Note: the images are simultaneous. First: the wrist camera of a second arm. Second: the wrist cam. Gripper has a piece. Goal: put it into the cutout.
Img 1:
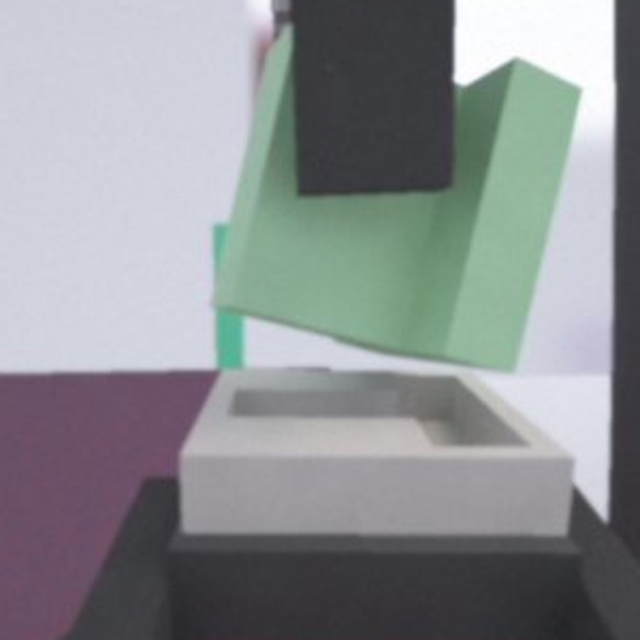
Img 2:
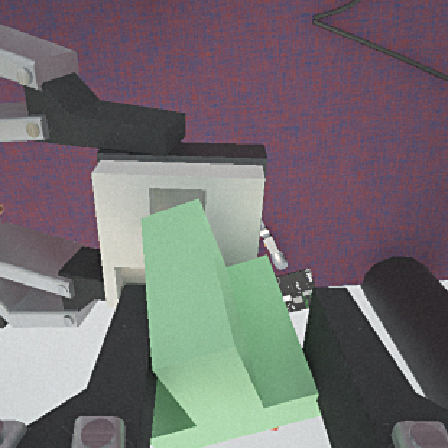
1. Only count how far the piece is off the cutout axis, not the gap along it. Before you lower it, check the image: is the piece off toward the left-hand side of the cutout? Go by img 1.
Yes
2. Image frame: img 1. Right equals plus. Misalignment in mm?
-3.7 mm
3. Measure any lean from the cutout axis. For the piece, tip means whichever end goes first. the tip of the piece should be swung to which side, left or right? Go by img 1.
right
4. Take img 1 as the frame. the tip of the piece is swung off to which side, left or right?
left
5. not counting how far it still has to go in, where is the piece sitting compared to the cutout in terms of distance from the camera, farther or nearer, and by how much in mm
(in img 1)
farther, 4.8 mm
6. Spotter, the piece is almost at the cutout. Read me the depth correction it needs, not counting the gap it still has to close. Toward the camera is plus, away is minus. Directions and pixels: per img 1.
+4.8 mm
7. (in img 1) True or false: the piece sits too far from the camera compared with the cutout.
True
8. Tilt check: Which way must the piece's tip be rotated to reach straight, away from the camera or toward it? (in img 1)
The tip must be rotated 13° away from the camera.
